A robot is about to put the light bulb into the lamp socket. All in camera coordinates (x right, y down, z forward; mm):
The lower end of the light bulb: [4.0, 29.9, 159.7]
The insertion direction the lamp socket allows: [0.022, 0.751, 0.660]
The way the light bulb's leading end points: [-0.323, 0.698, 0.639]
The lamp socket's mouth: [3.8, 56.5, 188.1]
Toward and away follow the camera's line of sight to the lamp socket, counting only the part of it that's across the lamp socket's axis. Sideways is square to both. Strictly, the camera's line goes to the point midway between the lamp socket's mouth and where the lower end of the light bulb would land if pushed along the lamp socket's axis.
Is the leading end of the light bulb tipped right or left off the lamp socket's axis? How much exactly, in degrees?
20 degrees left

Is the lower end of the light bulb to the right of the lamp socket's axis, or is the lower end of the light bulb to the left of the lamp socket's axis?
right

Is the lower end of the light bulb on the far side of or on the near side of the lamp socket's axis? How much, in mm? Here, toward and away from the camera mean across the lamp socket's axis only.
3.8 mm to the near side

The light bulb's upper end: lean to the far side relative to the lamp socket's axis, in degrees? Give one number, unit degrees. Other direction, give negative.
-1
